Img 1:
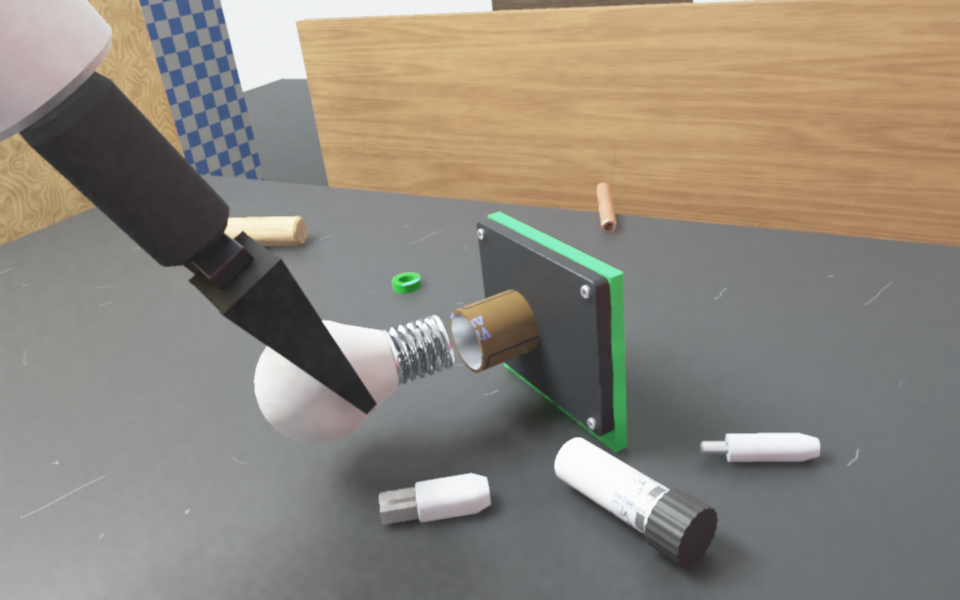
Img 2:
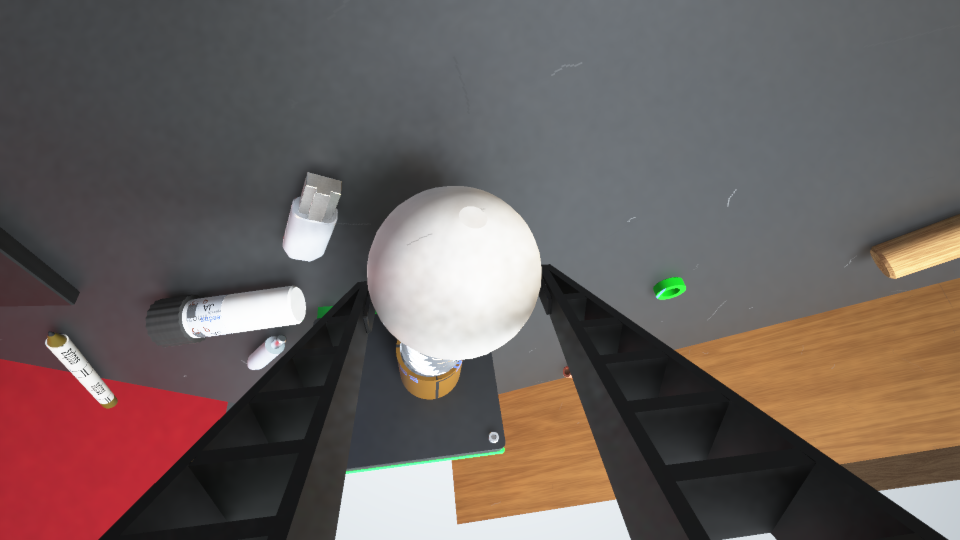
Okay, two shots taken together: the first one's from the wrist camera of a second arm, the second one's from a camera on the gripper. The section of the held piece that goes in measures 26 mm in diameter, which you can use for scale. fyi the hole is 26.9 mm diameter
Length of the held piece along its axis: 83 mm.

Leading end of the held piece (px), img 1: [443, 341]
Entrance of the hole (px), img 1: [466, 341]
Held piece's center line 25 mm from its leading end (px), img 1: [390, 358]
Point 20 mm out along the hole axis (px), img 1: [427, 356]
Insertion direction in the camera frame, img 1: [0.85, -0.31, 0.41]
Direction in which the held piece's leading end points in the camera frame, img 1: [0.91, -0.28, 0.31]
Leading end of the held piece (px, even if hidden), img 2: [431, 347]
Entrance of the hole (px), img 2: [430, 347]
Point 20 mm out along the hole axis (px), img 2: [430, 328]
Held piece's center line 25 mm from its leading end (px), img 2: [440, 320]
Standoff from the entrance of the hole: 11.1 mm
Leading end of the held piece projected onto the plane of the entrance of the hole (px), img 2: [431, 356]
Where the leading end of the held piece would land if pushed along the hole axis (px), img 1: [465, 333]
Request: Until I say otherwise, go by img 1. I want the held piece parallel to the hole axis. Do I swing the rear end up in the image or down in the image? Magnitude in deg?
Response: 3 deg down
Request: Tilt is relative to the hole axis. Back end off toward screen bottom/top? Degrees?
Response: Toward screen top, 3°
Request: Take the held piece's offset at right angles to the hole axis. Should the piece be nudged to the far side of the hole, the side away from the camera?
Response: Yes
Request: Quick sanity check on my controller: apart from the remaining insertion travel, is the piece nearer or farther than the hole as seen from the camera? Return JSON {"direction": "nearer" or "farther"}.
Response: {"direction": "nearer"}
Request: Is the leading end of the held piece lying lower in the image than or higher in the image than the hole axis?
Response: Higher
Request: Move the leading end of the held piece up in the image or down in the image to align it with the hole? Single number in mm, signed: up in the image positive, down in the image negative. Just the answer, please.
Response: -3.7
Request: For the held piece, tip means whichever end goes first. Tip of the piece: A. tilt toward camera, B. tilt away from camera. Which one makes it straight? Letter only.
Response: B
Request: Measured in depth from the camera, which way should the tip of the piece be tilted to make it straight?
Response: Away from the camera
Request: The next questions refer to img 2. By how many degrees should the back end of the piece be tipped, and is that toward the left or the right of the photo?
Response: 7°, toward the left.
